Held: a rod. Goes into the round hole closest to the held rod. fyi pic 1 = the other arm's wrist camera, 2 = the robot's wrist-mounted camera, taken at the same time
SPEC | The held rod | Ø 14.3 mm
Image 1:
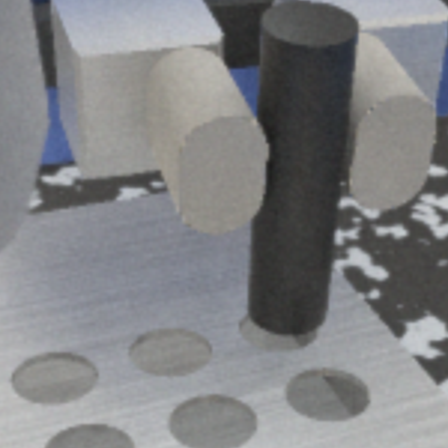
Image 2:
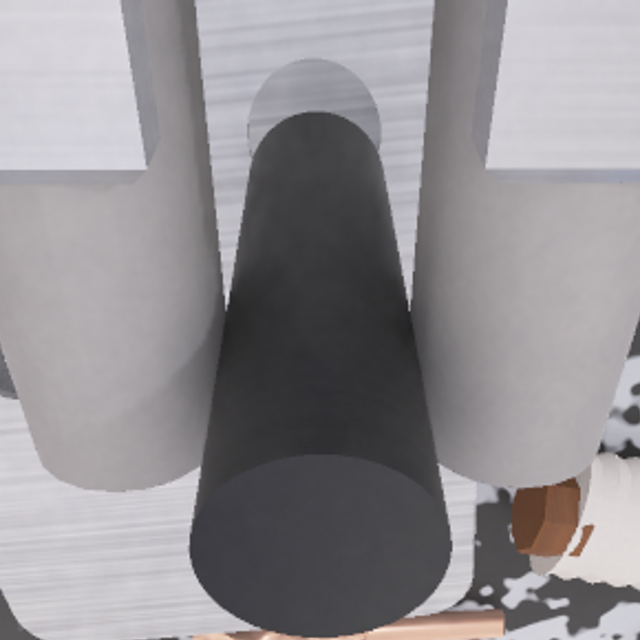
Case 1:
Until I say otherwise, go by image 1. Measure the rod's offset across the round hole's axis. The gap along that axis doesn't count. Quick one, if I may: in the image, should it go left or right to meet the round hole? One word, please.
left
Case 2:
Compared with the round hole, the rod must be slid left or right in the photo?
Left
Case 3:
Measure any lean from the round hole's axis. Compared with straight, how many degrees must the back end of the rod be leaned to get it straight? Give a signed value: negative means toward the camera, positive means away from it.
+6°
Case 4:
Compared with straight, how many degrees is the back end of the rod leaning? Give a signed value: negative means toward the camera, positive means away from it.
-6°
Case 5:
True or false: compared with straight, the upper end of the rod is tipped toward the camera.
True
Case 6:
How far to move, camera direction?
3.2 mm away from the camera.
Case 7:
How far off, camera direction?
3.2 mm too close to the camera.
